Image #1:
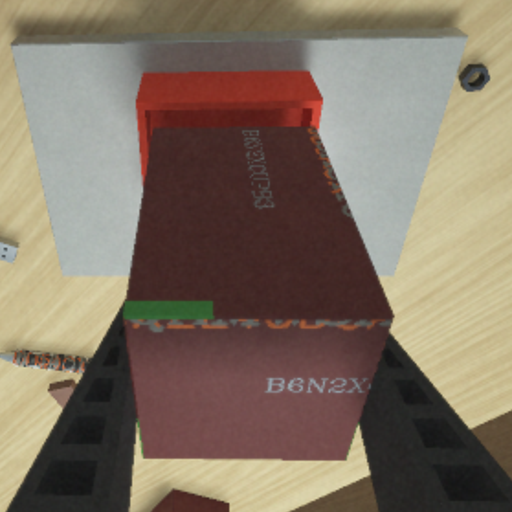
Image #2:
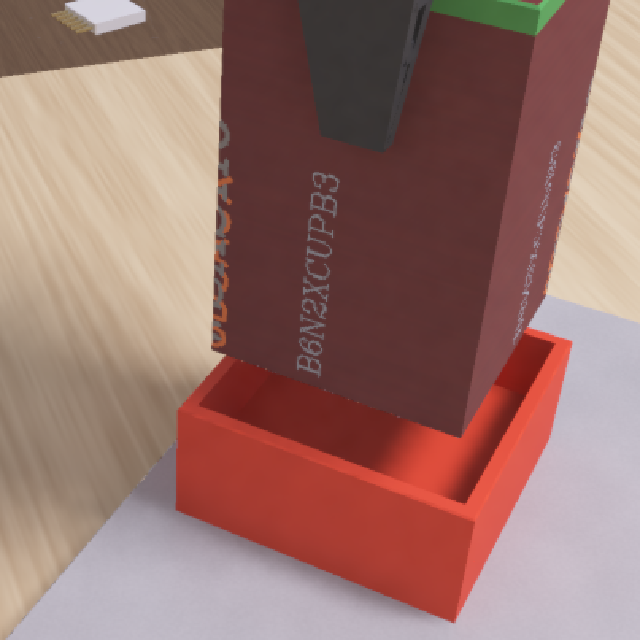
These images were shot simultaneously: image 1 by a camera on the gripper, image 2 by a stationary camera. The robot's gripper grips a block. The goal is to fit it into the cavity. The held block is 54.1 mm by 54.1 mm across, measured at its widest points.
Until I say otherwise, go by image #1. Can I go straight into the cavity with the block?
Yes. It's lined up and straight, so guide it straight in.
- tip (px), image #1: (230, 194)
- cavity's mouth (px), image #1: (226, 181)
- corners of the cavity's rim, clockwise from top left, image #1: (144, 110), (313, 108), (294, 242), (154, 242)
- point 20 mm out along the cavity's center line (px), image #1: (228, 210)
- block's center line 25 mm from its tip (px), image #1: (234, 235)
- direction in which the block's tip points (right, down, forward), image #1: [0.03, -0.62, 0.78]
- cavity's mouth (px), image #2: (383, 373)
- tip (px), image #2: (384, 323)
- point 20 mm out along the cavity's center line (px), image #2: (393, 298)
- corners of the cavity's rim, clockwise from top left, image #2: (316, 266), (555, 343), (465, 505), (197, 405)
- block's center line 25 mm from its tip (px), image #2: (397, 224)
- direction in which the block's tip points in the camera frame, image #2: [-0.04, 0.80, 0.60]
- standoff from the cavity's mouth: 12 mm
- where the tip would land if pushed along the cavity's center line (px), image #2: (378, 367)
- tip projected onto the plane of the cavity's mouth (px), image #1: (229, 178)

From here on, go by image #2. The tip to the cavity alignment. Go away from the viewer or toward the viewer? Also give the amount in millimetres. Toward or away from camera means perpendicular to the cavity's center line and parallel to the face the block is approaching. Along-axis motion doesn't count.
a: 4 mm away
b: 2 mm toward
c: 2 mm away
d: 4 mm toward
b
